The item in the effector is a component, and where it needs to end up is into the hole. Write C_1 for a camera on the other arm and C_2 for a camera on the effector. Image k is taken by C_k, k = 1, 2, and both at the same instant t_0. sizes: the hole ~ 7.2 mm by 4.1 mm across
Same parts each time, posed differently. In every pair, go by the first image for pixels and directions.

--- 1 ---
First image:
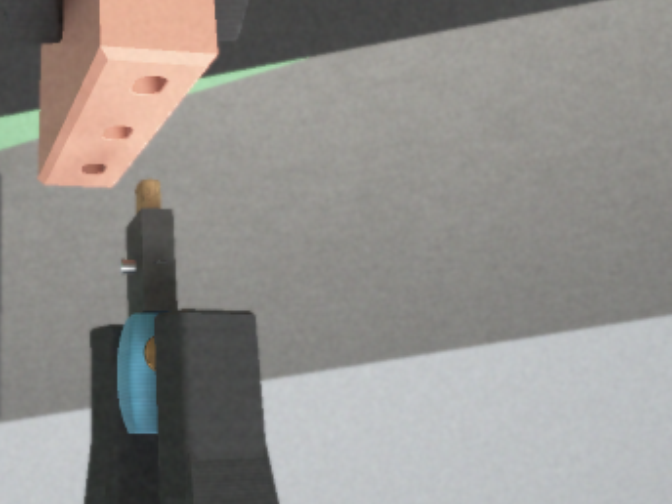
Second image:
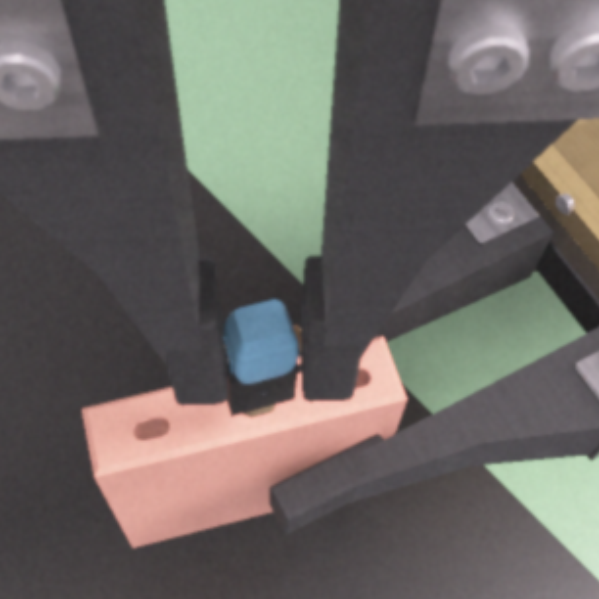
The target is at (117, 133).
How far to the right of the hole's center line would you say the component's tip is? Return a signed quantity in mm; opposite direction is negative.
4.5
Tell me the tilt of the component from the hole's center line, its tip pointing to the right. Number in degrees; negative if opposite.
0
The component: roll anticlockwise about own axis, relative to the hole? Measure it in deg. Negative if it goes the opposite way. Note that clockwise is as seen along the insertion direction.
2
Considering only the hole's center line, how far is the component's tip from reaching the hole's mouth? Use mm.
7.7 mm

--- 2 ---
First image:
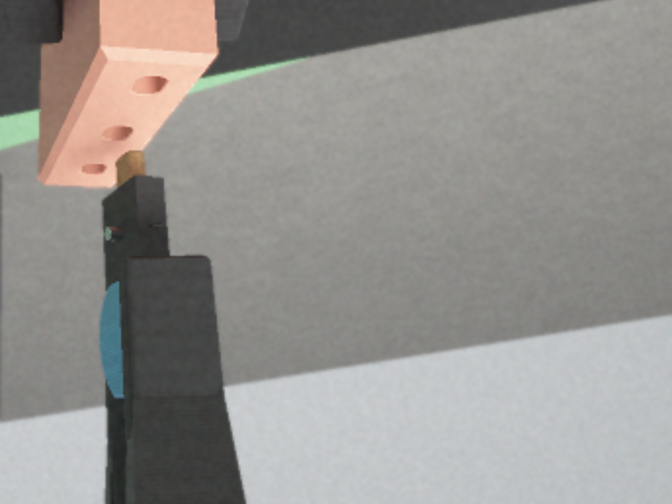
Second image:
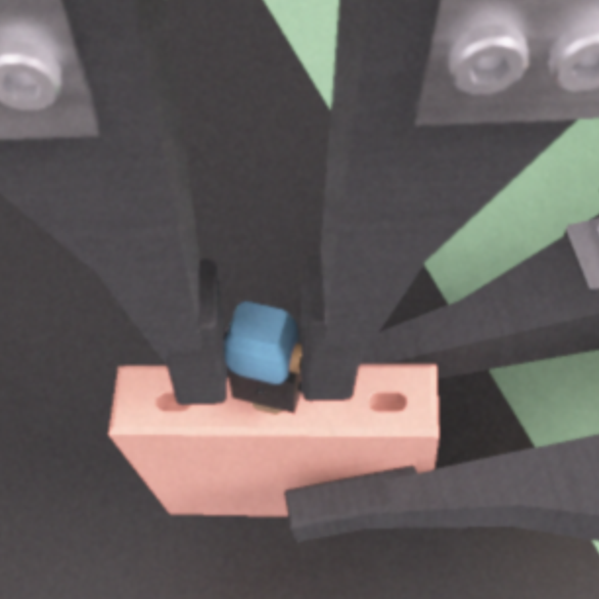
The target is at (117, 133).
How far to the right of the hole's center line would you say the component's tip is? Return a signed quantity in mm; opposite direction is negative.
1.9
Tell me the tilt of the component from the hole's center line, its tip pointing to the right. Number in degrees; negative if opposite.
-2
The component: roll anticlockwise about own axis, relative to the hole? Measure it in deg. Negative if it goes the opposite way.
-13
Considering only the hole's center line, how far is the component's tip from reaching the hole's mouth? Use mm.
3.1 mm

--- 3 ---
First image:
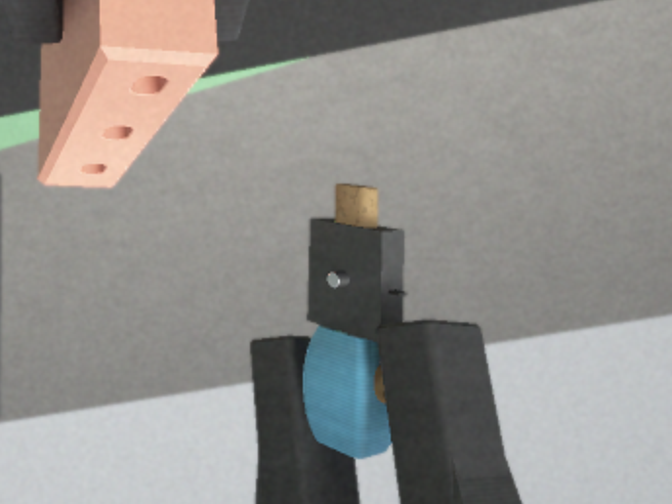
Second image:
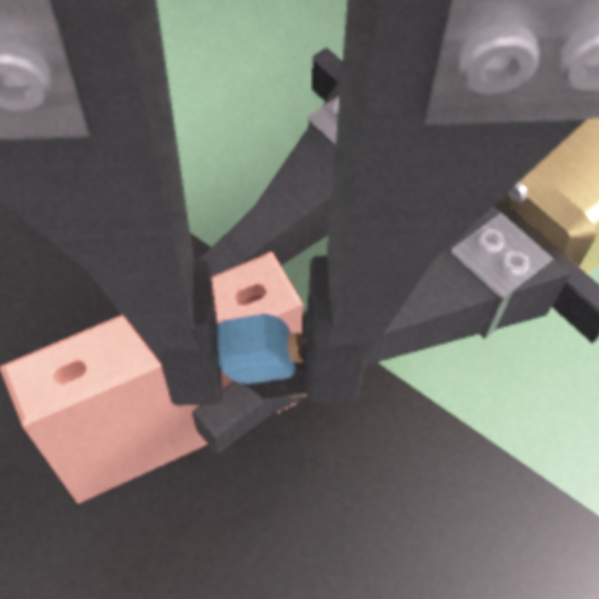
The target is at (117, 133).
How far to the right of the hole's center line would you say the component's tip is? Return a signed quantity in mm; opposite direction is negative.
33.8
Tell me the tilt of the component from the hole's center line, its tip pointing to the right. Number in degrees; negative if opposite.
6
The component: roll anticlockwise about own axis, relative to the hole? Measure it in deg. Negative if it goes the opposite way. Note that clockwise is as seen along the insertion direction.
-25
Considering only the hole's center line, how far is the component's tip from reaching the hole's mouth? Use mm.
11.4 mm

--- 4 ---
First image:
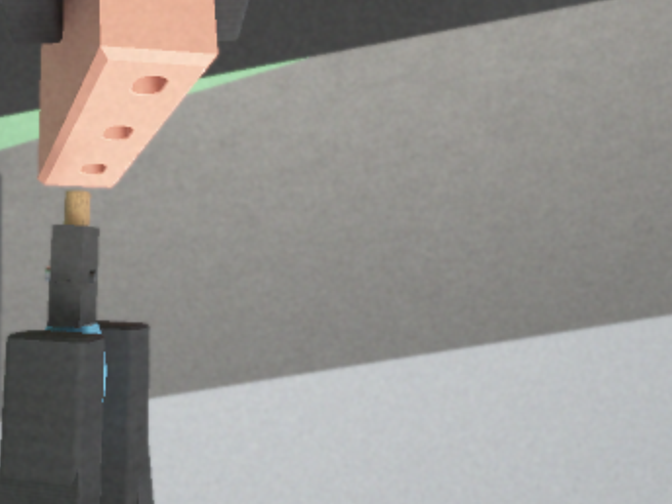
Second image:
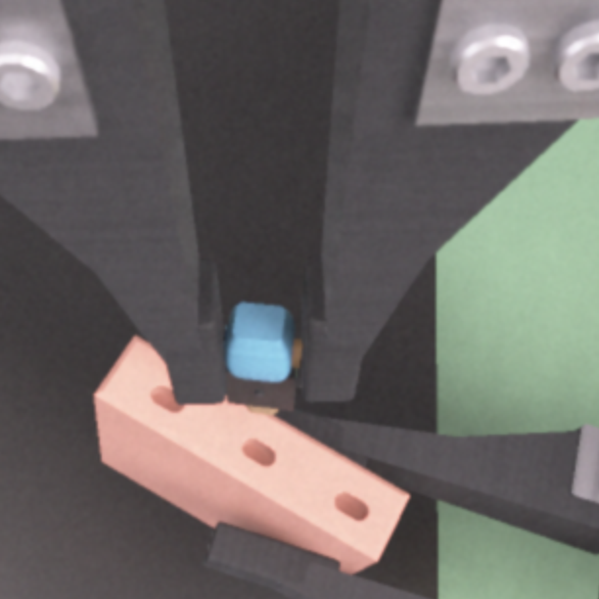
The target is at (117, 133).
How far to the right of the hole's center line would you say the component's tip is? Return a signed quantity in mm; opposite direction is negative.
-6.0
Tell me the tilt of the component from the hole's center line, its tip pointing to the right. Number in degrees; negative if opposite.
2
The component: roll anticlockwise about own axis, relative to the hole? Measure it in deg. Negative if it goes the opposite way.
21
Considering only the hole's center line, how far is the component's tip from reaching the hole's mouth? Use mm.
8.3 mm
